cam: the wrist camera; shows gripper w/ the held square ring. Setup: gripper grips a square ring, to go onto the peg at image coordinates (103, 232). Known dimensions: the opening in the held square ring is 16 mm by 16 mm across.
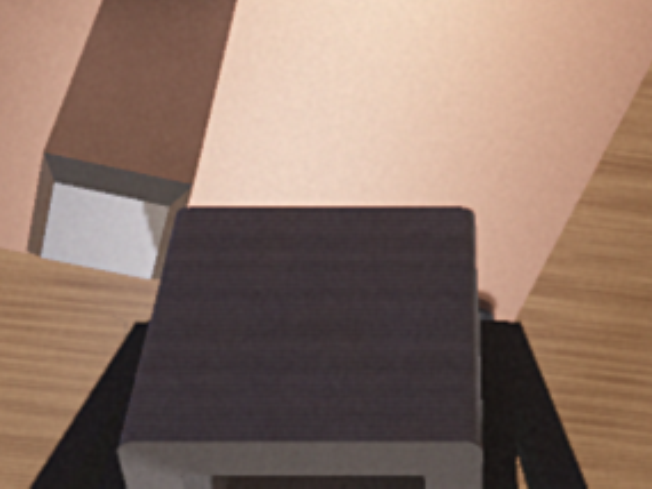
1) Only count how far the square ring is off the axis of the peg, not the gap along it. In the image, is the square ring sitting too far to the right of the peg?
Yes

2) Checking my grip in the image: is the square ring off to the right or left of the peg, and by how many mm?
Right, 19.4 mm

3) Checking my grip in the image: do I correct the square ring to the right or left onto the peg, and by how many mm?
Left, 19.4 mm

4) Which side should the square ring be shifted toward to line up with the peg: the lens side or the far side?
the lens side

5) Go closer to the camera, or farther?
Closer.

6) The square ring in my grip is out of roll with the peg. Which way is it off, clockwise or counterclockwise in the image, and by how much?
Counterclockwise, by 17°.
